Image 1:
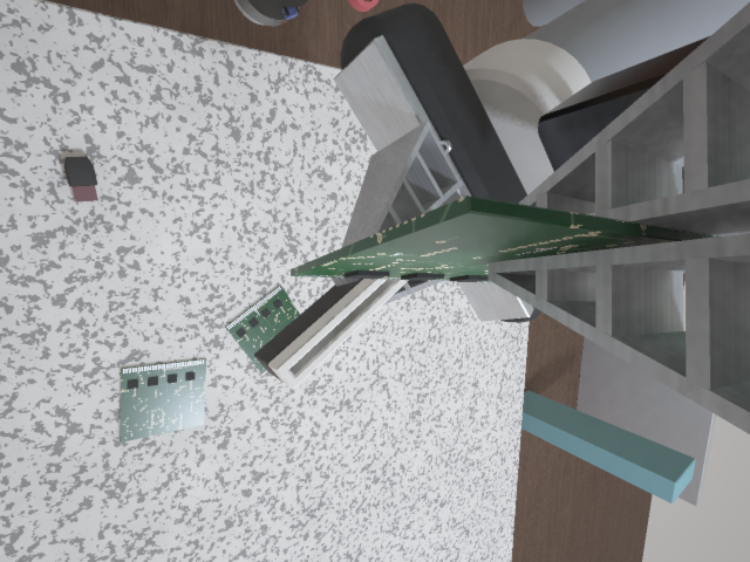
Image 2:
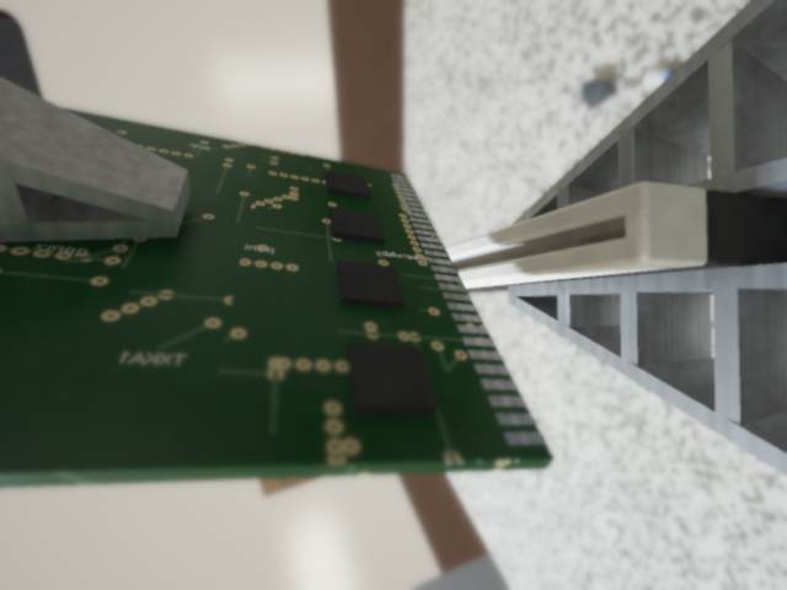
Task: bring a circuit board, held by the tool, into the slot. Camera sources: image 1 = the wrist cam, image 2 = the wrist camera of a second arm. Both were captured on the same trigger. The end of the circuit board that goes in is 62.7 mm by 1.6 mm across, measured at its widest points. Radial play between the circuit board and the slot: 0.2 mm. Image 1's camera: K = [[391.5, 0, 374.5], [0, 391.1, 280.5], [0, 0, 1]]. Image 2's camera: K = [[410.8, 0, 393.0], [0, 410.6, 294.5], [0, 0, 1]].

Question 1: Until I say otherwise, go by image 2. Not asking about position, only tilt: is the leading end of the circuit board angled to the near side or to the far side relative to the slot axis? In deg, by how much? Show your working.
Leading end at (449, 262)
30 mm back along its center line: (228, 234)
If it were straight, that would be at (226, 253)
The difference has a component of 0.2 px to the far side
At about 0.76 px/mm, that's 0.2 / 0.76 = 0.3 mm
Its rear end leans asin(0.3 / 30) = 1° that way, so its leading end points to the near side
Final answer: 1° to the near side
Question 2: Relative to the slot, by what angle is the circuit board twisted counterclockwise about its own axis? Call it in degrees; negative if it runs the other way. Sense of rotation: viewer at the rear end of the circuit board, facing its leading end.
-40
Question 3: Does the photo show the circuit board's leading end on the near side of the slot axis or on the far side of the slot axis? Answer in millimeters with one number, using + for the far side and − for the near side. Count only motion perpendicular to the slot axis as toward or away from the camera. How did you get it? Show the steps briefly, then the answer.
Image 2: leading end at (449, 262), slot at (459, 262)
Image 1: leading end at (408, 277), slot at (382, 288)
Let g be the gap along the axis, d the offset away from image 2's camera, and s the offset downward in image 2
s ≈ 0.1 mm
In image 2 it looks 1.4 mm out along the axis: 0.9 g + 0.44 d = 1.4
In image 1 it looks 6.7 mm out along the axis: 0.51 g - 0.73 d + 0.45 s = 6.7
Solving: g = 4.5 mm, d = -6.0 mm
Final answer: -6.0
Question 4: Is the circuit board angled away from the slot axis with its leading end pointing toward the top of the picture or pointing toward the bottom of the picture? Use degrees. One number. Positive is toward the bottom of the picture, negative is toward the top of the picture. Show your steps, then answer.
Leading end at (449, 262)
30 mm back along its center line: (228, 234)
If it were straight, that would be at (226, 253)
The difference has a component of 19.9 px toward the top of the picture
At about 8.16 px/mm, that's 19.9 / 8.16 = 2.4 mm
Its rear end leans asin(2.4 / 30) = 5° that way, so its leading end points toward the bottom of the picture
Final answer: 5
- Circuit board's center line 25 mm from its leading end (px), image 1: (472, 266)
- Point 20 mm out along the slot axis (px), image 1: (429, 288)
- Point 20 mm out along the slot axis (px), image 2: (336, 257)
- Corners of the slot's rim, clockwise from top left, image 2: (400, 272), (614, 216), (614, 238), (400, 280)
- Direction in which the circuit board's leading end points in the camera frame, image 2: [0.95, 0.10, 0.29]
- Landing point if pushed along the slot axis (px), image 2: (477, 263)
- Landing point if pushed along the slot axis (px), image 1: (398, 277)
